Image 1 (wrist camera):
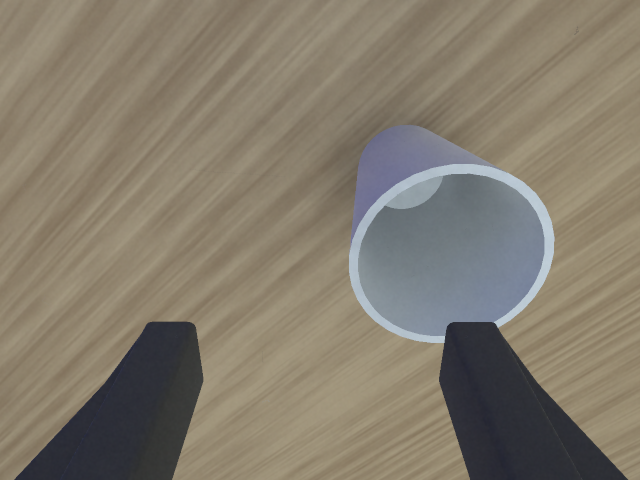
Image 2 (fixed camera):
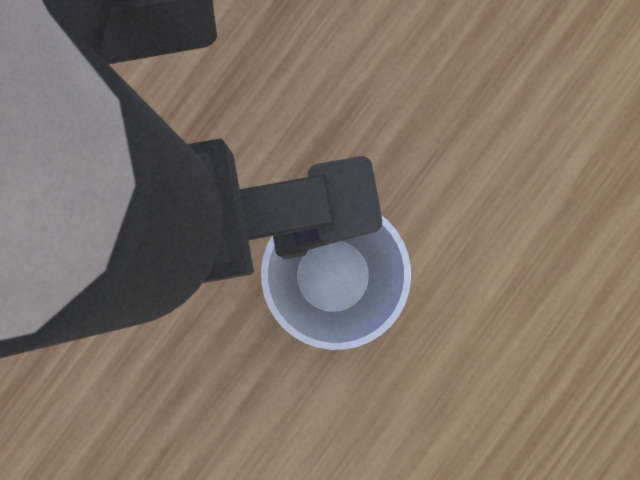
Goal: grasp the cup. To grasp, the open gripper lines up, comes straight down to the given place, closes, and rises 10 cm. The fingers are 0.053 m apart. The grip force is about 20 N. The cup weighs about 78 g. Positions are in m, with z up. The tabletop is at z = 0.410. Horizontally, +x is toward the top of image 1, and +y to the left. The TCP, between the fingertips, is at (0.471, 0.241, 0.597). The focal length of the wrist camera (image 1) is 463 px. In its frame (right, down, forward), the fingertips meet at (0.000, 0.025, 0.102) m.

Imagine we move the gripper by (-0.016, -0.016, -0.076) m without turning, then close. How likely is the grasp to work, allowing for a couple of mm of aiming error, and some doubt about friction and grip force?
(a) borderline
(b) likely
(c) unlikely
a

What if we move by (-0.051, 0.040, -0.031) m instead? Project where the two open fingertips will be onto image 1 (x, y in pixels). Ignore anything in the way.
(120, 413) and (281, 413)

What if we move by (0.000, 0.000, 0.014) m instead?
(183, 400) and (458, 400)

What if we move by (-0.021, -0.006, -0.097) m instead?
(272, 241) and (396, 241)
